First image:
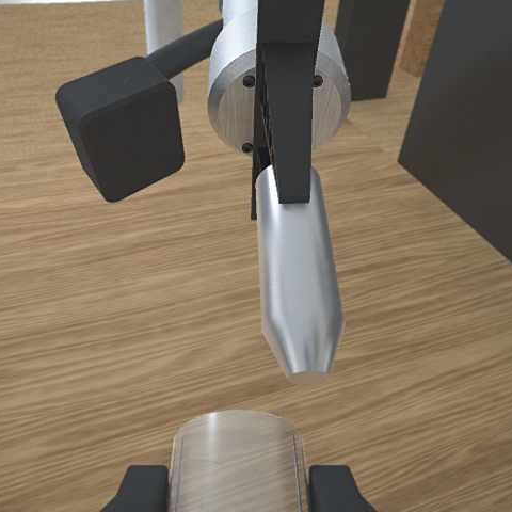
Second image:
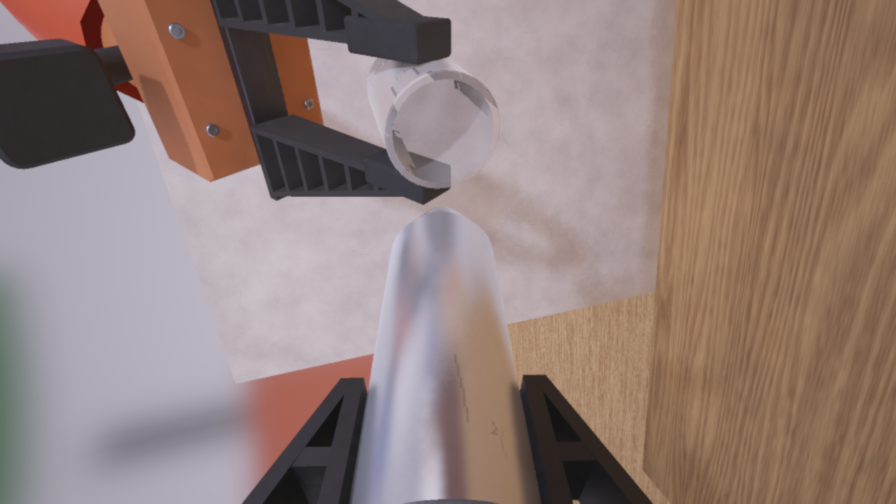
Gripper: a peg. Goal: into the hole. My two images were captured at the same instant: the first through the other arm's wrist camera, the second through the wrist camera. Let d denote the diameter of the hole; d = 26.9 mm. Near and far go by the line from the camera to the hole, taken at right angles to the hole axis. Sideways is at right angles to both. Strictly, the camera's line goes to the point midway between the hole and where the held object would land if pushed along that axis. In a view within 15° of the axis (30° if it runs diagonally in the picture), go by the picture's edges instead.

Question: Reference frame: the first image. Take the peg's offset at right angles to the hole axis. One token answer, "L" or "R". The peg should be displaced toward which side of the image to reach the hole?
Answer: L
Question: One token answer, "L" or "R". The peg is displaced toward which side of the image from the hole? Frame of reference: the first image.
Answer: R
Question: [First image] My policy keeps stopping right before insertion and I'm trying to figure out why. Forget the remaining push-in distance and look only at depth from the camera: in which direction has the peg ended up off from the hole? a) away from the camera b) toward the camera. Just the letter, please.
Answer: b
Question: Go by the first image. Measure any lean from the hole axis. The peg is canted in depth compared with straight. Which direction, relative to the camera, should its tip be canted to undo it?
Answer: Toward the camera
